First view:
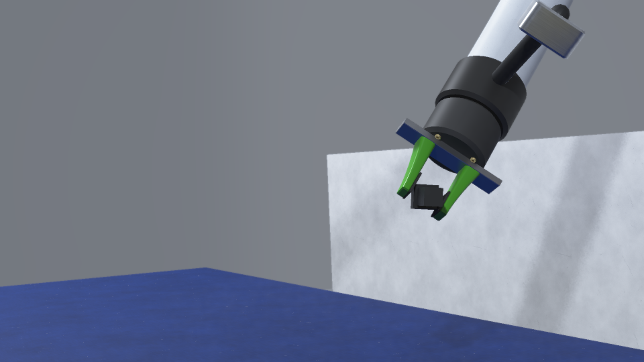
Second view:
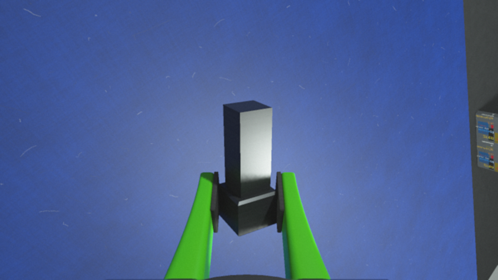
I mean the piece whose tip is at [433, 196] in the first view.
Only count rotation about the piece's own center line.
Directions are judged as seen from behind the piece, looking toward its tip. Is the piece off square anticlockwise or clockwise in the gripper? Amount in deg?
30° clockwise

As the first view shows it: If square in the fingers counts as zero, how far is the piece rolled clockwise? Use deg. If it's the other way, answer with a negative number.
-30
